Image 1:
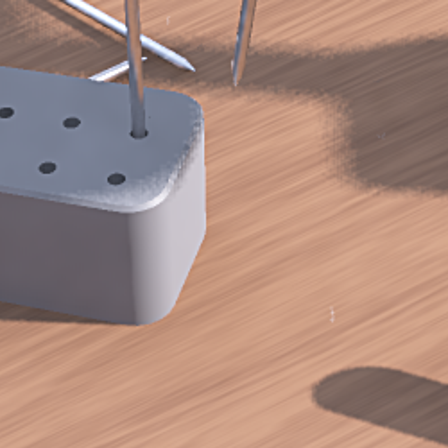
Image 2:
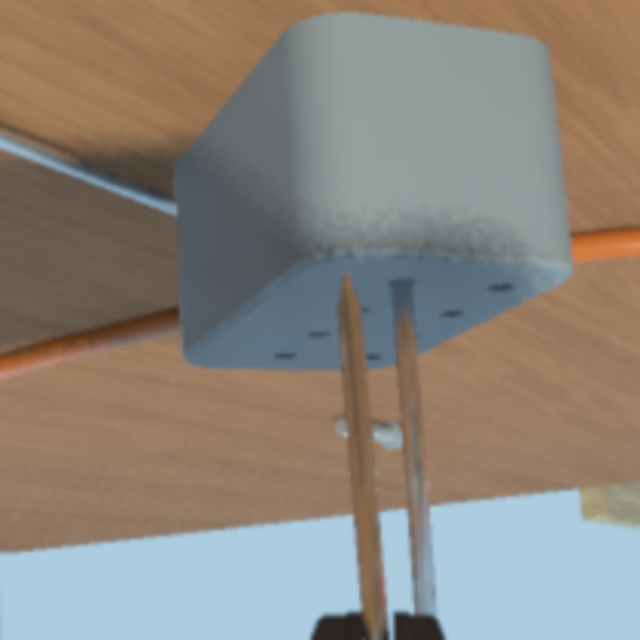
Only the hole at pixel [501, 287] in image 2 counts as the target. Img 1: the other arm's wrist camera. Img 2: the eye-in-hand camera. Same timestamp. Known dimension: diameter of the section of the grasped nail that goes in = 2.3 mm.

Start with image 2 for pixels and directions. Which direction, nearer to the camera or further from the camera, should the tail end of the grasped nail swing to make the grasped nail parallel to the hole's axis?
Further
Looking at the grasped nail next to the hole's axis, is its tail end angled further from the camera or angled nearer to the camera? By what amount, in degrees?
Nearer, 8°
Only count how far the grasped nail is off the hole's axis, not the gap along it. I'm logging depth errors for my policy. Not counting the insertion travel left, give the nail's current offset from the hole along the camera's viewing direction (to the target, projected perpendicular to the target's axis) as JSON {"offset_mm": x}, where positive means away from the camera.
{"offset_mm": -22.5}
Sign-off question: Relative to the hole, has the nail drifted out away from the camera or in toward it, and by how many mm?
In toward the camera, 22.5 mm
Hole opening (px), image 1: (116,179)
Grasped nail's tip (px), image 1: (235,85)
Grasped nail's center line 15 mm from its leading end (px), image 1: (248,8)
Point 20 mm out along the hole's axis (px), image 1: (109,78)
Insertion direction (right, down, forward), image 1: [0.10, 0.63, 0.77]
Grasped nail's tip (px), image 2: (346,273)
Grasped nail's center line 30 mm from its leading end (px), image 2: (373,594)
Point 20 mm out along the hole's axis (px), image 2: (517,470)
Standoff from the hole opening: 3.2 mm
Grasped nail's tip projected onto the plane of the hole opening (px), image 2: (344,240)
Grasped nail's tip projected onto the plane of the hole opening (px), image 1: (235,100)
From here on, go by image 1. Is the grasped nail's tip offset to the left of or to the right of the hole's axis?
Right
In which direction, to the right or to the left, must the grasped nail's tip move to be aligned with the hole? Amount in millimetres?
Left, 20.0 mm
